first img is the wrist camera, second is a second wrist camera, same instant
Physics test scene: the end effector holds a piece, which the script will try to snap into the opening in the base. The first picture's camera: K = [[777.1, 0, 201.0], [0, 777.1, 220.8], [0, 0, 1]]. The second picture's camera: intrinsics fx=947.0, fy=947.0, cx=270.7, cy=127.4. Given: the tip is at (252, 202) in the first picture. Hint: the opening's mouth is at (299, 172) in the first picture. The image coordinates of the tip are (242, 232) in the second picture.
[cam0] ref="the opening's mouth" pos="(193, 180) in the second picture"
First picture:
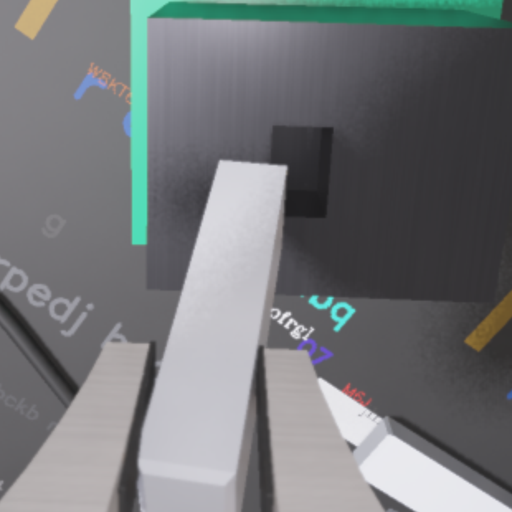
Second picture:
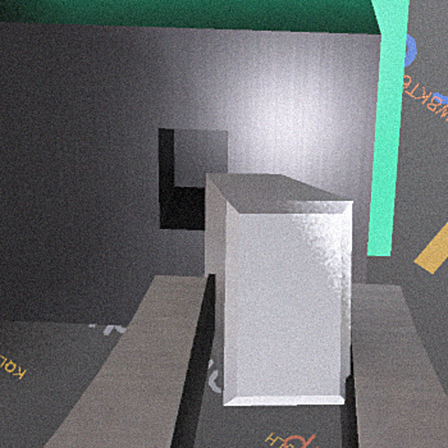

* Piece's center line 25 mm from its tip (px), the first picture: (229, 312)
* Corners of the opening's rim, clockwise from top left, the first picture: (272, 125), (333, 127), (326, 218), (267, 216)
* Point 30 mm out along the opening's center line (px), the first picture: (315, 227)
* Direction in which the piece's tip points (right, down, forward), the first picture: [0.18, -0.62, 0.77]
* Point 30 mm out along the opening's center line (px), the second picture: (165, 269)
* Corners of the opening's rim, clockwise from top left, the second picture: (157, 128), (228, 130), (227, 231), (159, 228)
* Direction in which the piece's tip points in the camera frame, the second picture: [-0.10, 0.01, 1.00]
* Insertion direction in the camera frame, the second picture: [0.04, -0.33, 0.94]
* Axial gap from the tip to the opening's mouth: 19 mm
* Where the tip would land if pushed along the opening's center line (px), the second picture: (250, 182)
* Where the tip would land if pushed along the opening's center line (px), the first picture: (250, 171)
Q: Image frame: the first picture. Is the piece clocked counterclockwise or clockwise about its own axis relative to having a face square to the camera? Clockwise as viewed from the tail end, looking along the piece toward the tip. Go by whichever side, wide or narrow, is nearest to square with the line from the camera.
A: Counterclockwise
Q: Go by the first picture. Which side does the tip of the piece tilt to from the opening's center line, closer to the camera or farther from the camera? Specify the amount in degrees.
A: 18° closer
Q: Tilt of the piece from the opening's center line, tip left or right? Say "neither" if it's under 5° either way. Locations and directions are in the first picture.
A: Right
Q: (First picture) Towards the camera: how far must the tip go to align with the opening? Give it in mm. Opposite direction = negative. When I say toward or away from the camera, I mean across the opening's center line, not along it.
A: -2
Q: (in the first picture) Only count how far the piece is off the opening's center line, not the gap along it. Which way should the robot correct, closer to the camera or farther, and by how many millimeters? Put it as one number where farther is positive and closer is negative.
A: +2 mm
